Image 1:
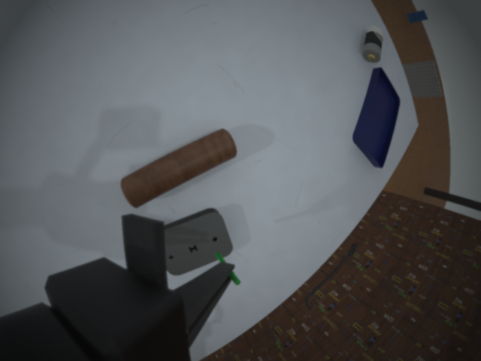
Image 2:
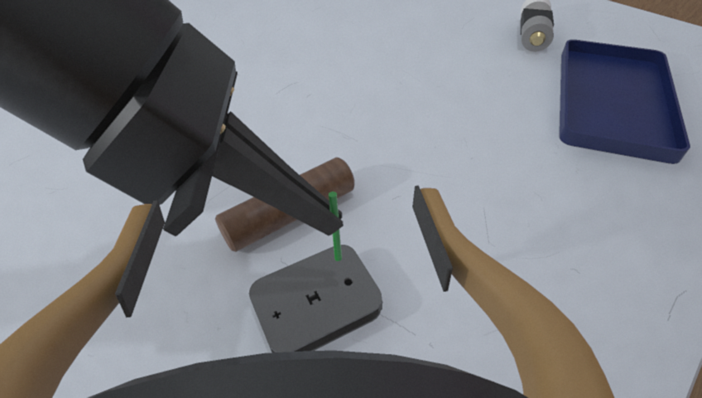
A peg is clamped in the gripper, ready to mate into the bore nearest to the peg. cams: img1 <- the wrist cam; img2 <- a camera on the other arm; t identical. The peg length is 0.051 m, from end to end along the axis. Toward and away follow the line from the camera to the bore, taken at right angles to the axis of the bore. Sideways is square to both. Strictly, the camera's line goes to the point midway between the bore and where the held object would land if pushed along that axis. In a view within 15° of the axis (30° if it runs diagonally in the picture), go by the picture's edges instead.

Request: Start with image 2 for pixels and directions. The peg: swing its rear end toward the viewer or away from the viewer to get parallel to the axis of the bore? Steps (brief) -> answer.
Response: Tip at (338, 258)
50 mm back along its center line: (332, 196)
If it were straight, that would be at (333, 205)
The difference has a component of 9.4 px away from the viewer
At about 1.41 px/mm, that's 9.4 / 1.41 = 6.7 mm
Its rear end leans asin(6.7 / 50) = 8° that way, so its tip points toward the viewer
=> Toward

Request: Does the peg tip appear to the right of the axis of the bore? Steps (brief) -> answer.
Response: Tip at (338, 258), bore at (348, 281)
Gap along the axis ≈ 28.5 mm
Pushed straight in, it lands at (340, 282)
Its miss has a component of 8.1 px to the left
Scale that way ≈ 1.51 px/mm
Offset = 8.1 / 1.51 = 5.4 mm
=> No
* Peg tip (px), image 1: (217, 254)
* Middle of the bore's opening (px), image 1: (215, 239)
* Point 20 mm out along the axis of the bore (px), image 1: (220, 249)
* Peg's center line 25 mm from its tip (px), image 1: (226, 266)
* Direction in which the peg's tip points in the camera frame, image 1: [-0.37, -0.06, 0.93]
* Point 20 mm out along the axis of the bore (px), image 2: (347, 264)
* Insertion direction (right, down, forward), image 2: [0.02, 0.66, 0.75]
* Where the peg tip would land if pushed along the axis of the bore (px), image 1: (210, 240)
